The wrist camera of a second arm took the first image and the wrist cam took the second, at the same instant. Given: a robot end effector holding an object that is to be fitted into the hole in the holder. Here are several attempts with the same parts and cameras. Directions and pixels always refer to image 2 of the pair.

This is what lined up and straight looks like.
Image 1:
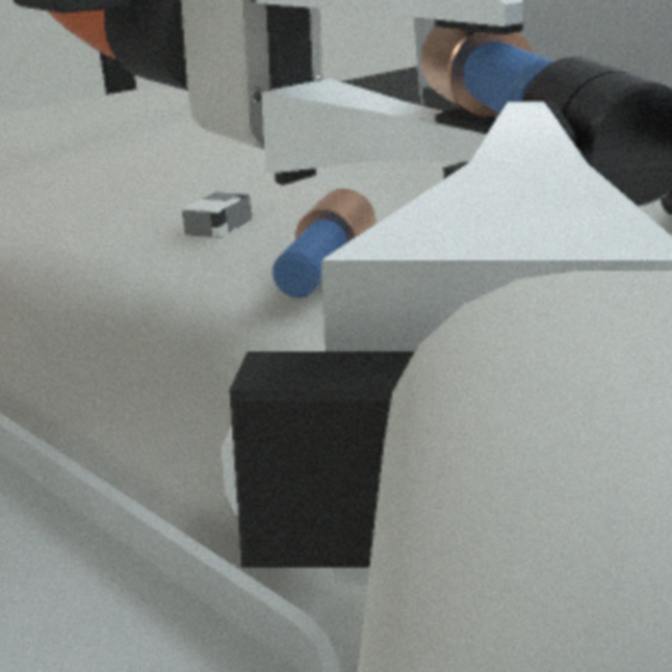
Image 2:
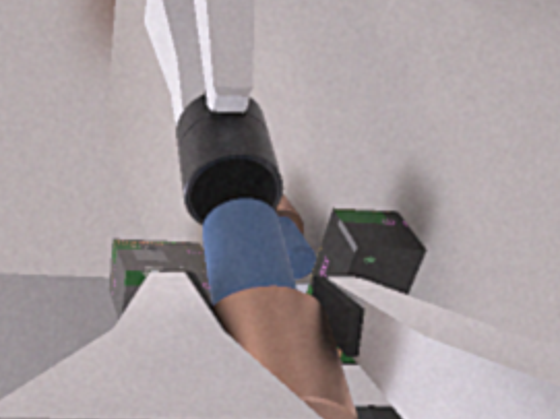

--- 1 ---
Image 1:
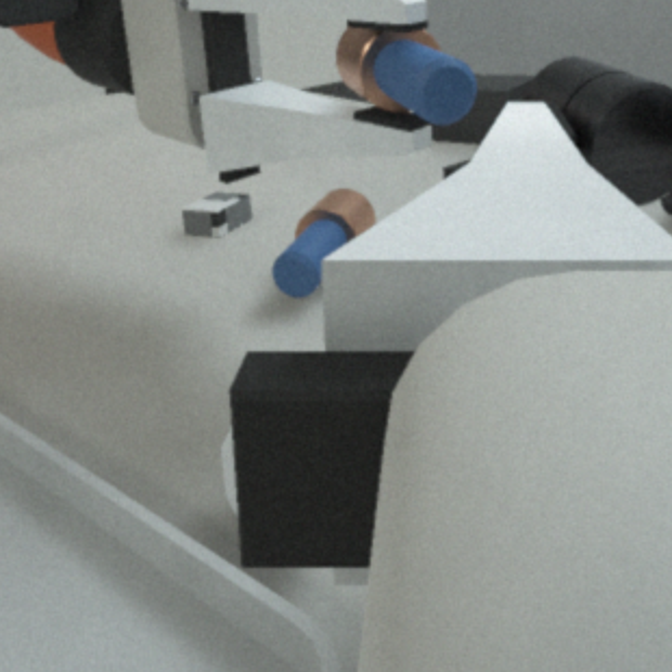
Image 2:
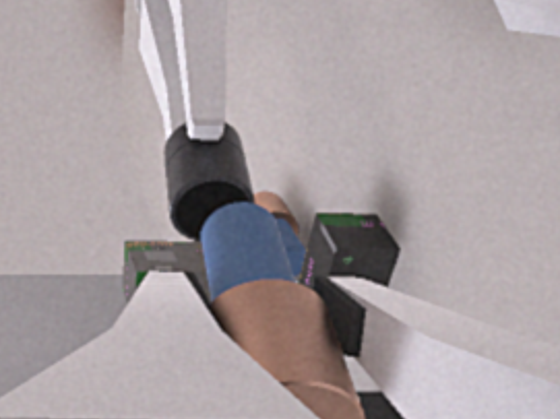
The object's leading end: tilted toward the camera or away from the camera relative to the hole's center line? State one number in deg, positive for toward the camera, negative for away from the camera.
-4

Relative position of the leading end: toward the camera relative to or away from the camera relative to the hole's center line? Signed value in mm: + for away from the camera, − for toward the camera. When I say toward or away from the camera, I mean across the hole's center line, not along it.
-17.6

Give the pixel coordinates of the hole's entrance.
[212, 211]

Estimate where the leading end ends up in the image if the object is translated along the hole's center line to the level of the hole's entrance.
[224, 156]

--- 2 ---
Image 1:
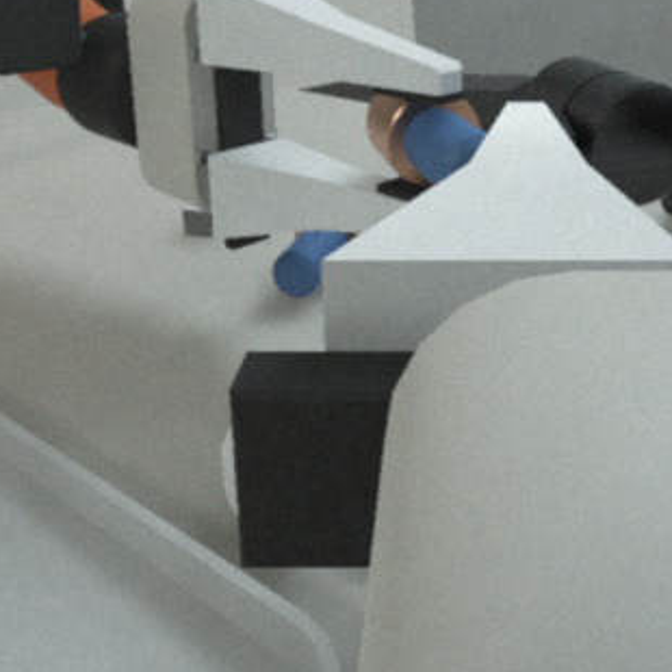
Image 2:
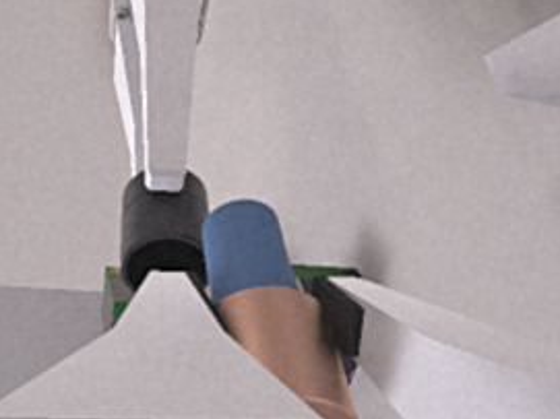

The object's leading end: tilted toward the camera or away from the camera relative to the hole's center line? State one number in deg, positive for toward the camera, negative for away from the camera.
1

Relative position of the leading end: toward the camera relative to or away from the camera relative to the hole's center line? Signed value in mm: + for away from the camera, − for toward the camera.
-16.2

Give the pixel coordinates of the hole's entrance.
[167, 270]

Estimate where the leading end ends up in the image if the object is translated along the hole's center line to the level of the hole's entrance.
[237, 213]
